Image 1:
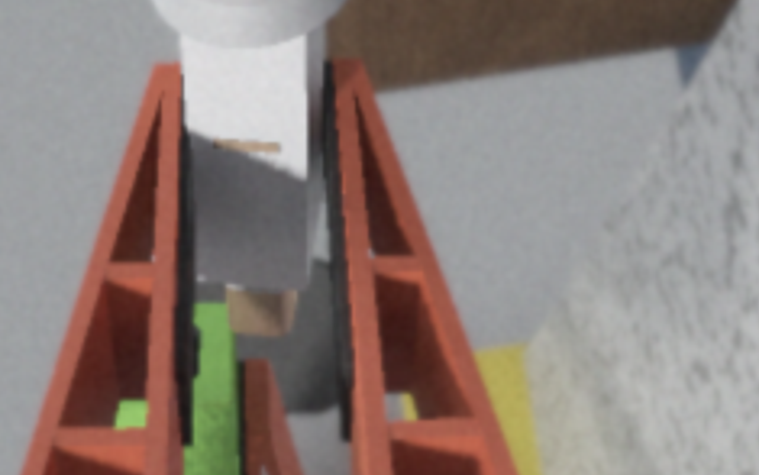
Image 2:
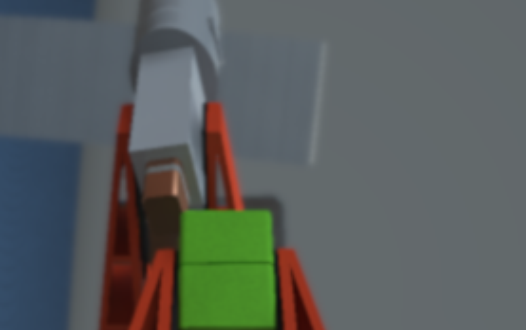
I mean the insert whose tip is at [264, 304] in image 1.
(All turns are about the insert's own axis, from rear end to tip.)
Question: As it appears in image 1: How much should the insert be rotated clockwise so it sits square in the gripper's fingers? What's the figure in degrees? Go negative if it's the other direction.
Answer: -9
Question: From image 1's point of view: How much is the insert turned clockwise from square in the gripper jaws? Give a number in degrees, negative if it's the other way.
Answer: 9
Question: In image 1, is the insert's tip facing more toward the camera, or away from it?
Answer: Away
